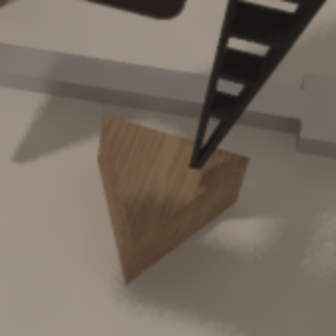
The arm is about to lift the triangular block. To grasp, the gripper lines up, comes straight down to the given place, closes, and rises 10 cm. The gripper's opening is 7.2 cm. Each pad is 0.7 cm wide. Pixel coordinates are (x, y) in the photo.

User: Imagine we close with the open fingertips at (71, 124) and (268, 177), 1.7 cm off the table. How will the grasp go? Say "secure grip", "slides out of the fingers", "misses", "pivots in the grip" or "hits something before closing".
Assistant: secure grip
